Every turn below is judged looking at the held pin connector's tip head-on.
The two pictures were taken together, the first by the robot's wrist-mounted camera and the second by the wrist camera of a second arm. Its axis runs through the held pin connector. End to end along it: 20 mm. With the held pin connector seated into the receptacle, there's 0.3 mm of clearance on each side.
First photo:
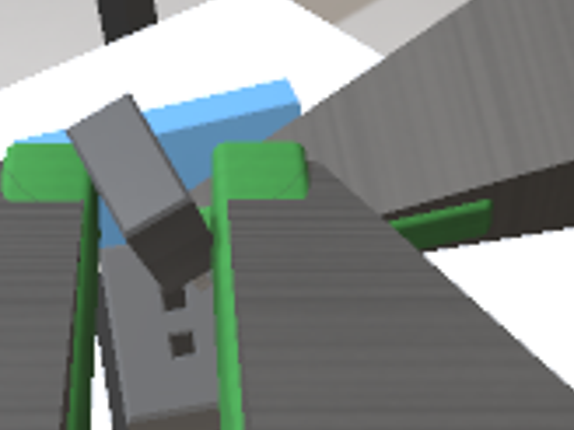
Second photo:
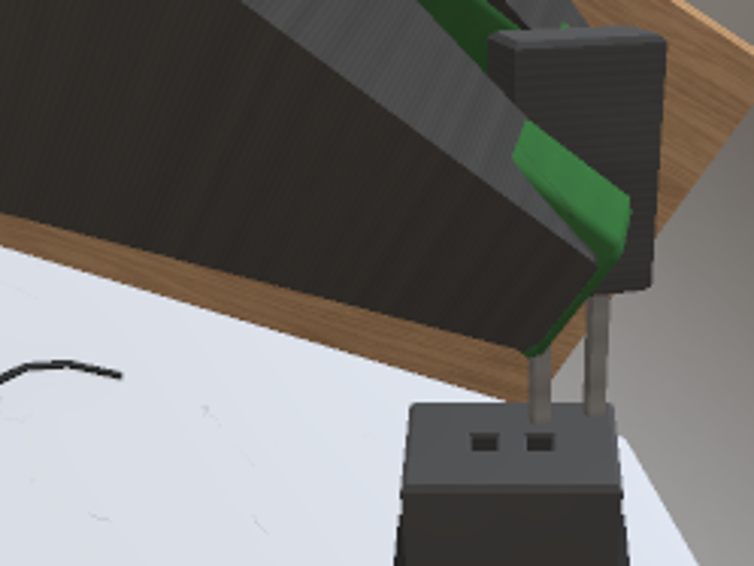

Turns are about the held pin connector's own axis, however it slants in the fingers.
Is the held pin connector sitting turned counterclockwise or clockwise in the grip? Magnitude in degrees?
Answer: 28 degrees clockwise

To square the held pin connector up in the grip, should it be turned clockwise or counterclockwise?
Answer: counterclockwise
